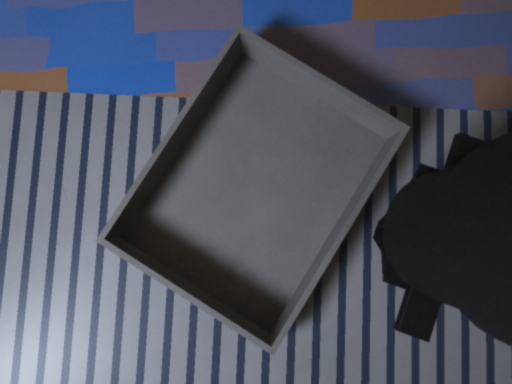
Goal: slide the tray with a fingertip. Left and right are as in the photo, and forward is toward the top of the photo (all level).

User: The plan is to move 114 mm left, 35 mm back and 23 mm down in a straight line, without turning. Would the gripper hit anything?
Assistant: Yes.
